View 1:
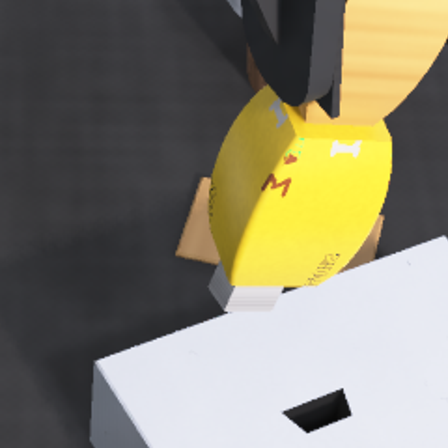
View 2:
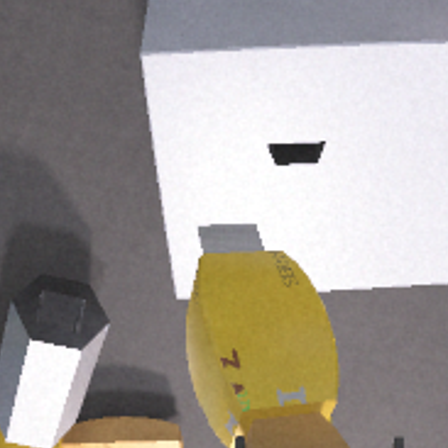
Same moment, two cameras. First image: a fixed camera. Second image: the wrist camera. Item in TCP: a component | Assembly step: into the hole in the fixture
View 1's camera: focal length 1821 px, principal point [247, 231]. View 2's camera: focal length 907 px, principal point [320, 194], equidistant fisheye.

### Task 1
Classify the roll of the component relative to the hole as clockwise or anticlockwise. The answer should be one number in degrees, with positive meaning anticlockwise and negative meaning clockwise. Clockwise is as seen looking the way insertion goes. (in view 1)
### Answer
-13.4
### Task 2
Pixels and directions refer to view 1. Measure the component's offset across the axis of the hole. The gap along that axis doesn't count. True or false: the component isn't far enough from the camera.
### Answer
True
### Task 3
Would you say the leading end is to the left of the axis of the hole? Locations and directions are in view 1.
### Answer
Yes
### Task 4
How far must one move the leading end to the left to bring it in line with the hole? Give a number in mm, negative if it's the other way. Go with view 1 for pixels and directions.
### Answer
-12.7
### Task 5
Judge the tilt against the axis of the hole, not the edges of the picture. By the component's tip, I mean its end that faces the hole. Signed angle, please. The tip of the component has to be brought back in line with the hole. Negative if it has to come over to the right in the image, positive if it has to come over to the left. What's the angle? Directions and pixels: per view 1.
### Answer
-12.3°
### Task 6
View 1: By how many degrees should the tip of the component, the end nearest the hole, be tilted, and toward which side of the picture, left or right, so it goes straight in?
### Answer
12.3° to the right
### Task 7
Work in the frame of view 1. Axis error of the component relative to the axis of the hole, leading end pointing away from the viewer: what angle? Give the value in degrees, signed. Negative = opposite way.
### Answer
-3.3
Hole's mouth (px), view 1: [320, 412]
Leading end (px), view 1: [243, 300]
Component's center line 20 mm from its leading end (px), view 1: [294, 192]
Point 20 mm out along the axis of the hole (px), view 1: [339, 317]
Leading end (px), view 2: [224, 232]
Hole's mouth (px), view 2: [296, 153]
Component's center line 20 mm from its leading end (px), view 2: [256, 340]
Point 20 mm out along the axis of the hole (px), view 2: [304, 234]
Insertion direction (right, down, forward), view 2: [-0.08, -0.66, 0.75]
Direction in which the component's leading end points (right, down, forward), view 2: [-0.28, -0.70, 0.66]
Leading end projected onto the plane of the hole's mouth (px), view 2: [223, 134]
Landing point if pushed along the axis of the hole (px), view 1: [227, 416]
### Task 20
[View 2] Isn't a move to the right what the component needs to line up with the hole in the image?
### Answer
Yes
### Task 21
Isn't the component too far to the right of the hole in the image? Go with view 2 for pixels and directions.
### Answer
No
